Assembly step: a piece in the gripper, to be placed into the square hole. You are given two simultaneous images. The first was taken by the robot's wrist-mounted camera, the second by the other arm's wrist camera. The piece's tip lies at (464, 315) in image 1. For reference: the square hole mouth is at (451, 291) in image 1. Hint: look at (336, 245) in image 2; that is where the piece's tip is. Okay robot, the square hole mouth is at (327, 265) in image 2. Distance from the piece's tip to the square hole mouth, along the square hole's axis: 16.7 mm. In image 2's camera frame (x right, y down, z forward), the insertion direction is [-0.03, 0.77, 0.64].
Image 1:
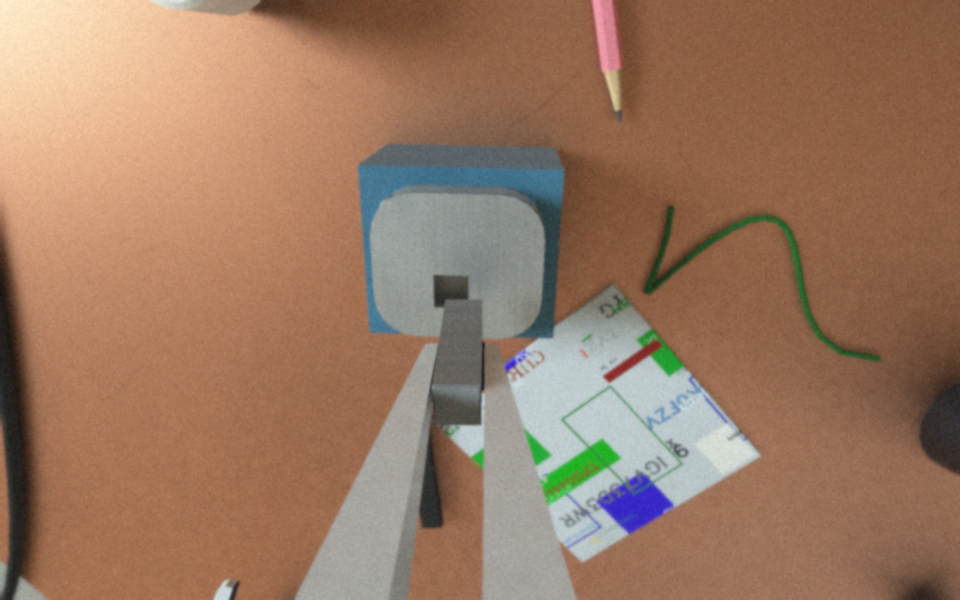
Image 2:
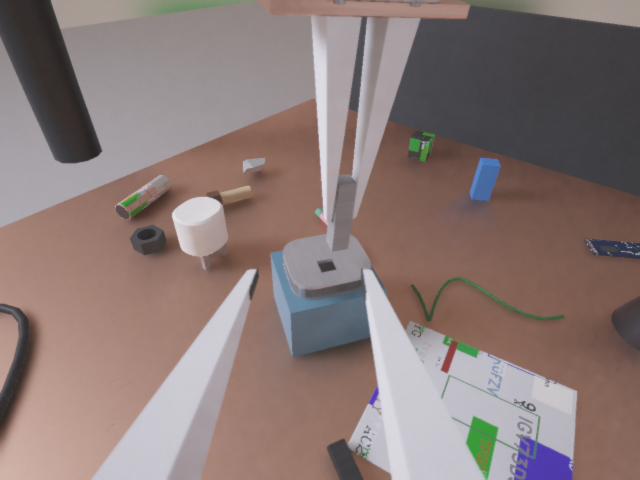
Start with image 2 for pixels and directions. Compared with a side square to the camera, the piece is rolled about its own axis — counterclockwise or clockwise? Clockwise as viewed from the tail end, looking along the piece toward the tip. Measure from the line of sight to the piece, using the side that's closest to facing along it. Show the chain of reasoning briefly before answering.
Across its tip, its midline runs from (329, 246) to (344, 244)
Square to the camera, that would run from (329, 244) to (344, 246)
So it's rolled about 25° counterclockwise
So: Counterclockwise
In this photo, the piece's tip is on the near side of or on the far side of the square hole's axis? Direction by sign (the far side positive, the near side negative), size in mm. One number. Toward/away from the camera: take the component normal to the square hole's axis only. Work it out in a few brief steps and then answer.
Image 2: tip at (336, 245), square hole at (327, 265)
Image 1: tip at (464, 315), square hole at (451, 291)
Let g be the gap along the axis, d the offset away from image 2's camera, and s the offset to the right in image 2
s ≈ 5.7 mm
In image 2 it looks 13.1 mm out along the axis: 0.73 g + 0.68 d - 0.01 s = 13.1
In image 1 it looks 5.9 mm out along the axis: 0.39 g - 0.92 d + 0.1 s = 5.9
Solving: g = 16.8 mm, d = 1.3 mm
So: 1.3
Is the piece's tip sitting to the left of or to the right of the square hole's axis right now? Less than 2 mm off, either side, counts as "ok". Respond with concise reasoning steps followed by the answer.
Tip at (336, 245), square hole at (327, 265)
Gap along the axis ≈ 16.7 mm
Pushed straight in, it lands at (335, 264)
Its miss has a component of 8.4 px right
Scale that way ≈ 1.47 px/mm
Offset = 8.4 / 1.47 = 5.7 mm
So: Right
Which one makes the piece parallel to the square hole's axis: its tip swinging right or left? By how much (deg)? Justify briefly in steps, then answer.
Tip at (336, 245)
30 mm back along its center line: (341, 207)
If it were straight, that would be at (339, 207)
The difference has a component of 2.4 px right
At about 1.66 px/mm, that's 2.4 / 1.66 = 1.4 mm
Its tail end leans asin(1.4 / 30) = 3° that way, so its tip points left
So: Right, 3°
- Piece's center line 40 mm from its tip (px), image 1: (458, 385)
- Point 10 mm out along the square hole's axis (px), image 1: (447, 303)
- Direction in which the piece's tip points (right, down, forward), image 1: [0.00, -0.41, 0.91]
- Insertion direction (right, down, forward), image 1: [0.05, -0.39, 0.92]
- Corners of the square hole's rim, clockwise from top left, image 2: (316, 261), (332, 258), (338, 269), (321, 272)
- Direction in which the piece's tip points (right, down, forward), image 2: [-0.07, 0.77, 0.63]
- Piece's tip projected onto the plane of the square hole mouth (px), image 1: (468, 294)
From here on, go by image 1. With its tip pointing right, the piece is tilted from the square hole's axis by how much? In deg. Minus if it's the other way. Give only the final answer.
-3
